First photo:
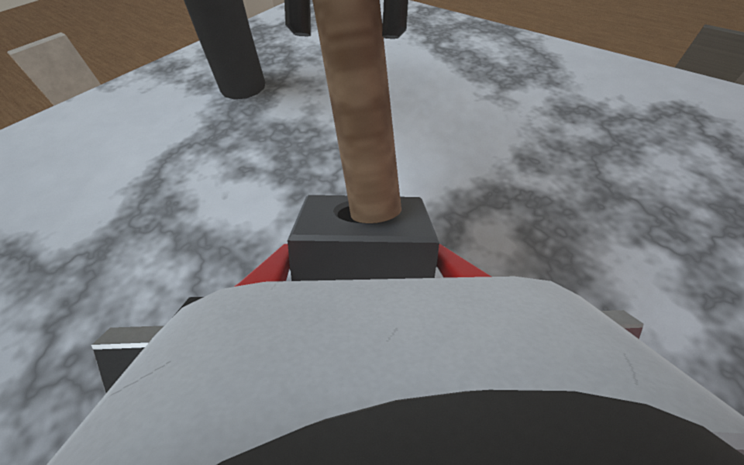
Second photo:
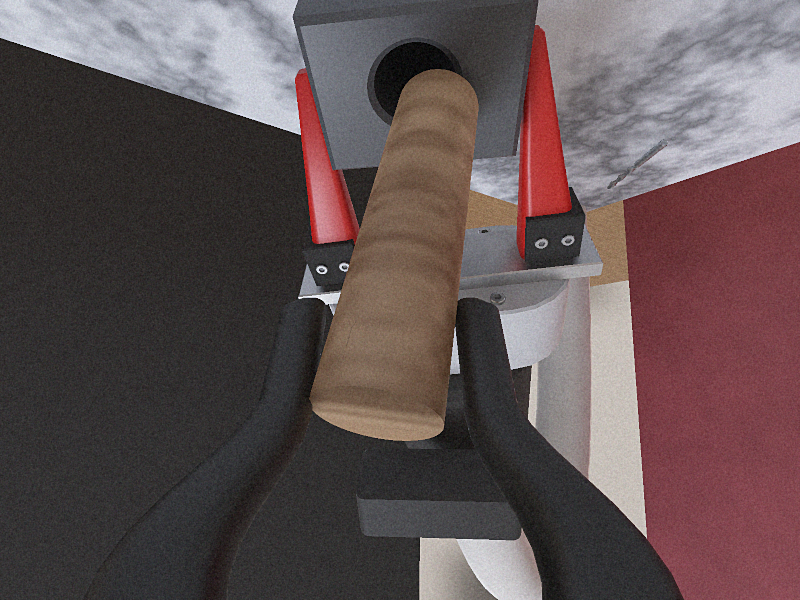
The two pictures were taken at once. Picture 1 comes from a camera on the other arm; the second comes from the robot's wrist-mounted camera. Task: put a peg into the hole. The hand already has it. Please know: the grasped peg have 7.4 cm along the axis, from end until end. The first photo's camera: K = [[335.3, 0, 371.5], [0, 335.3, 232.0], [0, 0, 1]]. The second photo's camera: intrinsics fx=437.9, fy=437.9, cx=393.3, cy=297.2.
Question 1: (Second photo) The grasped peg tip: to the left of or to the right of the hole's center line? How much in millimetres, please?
right, 5 mm
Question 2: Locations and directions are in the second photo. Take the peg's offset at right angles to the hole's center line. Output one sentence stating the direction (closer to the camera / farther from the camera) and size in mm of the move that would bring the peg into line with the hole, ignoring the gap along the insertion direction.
Move it 5 mm closer to the camera.
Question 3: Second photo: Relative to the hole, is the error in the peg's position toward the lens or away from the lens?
Away from the lens
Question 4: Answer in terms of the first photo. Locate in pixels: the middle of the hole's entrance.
(362, 210)
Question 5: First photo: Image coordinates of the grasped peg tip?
(376, 211)
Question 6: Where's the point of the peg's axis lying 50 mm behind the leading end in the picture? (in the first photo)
(354, 56)
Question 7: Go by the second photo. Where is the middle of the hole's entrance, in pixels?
(415, 88)
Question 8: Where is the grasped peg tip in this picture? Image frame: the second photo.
(437, 109)
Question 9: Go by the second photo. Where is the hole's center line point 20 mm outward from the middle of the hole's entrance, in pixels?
(416, 142)
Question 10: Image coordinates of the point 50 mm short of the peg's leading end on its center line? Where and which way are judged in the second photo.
(403, 278)
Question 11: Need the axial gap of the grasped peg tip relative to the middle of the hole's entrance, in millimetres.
2 mm
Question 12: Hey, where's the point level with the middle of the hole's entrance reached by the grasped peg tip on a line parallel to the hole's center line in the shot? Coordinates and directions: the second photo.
(437, 105)
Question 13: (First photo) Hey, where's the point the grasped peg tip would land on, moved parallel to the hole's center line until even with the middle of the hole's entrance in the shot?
(375, 215)
